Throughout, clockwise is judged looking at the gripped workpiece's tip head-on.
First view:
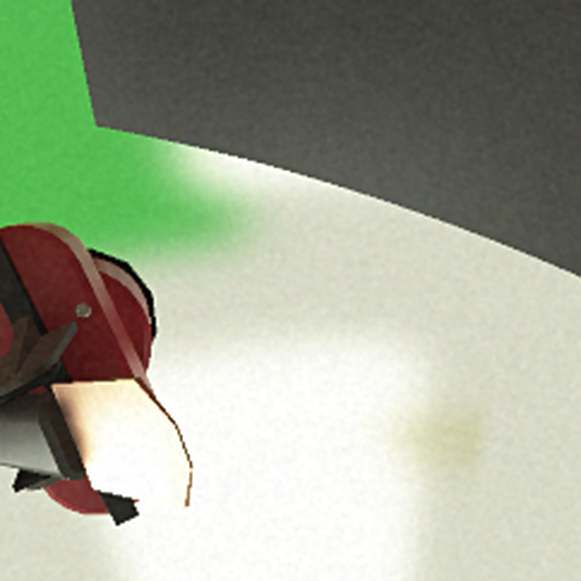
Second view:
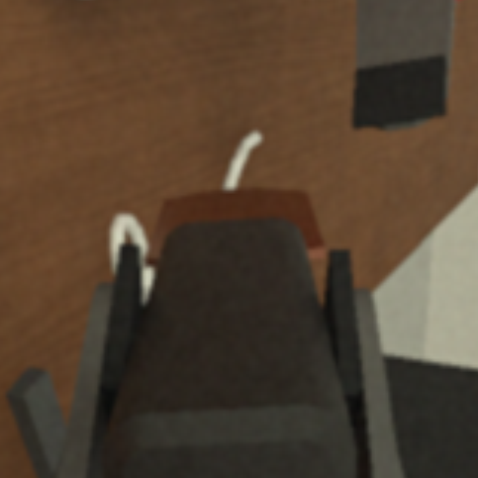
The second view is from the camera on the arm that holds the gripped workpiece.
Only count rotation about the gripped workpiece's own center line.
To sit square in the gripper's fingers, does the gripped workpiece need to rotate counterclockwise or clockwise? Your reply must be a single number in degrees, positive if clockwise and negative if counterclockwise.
-5
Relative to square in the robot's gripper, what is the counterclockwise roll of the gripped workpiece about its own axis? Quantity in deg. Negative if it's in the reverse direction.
-5
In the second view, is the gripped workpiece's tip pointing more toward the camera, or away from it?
away
